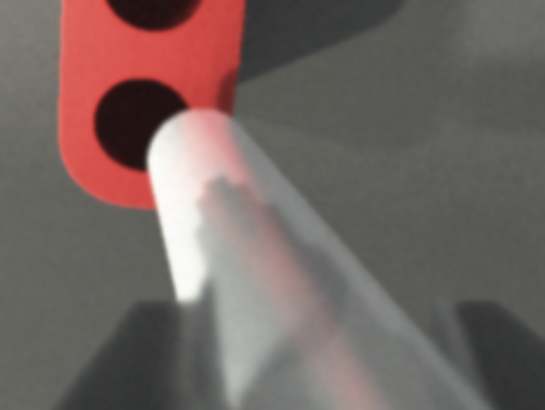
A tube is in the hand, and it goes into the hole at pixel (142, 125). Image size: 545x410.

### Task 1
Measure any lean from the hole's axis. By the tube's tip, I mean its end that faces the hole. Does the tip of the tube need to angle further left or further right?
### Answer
Further right

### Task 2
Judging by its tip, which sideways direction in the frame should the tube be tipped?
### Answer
Right

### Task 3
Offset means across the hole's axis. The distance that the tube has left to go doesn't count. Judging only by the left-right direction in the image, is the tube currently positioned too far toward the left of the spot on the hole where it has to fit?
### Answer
No

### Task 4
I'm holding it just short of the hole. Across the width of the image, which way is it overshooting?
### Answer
To the right.

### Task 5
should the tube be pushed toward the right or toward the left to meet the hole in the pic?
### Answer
toward the left

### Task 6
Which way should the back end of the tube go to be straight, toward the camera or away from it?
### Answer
Away from the camera, by 14°.

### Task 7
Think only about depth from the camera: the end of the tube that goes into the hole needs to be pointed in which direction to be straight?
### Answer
Toward the camera

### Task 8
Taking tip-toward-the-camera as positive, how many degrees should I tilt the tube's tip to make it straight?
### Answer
14 degrees
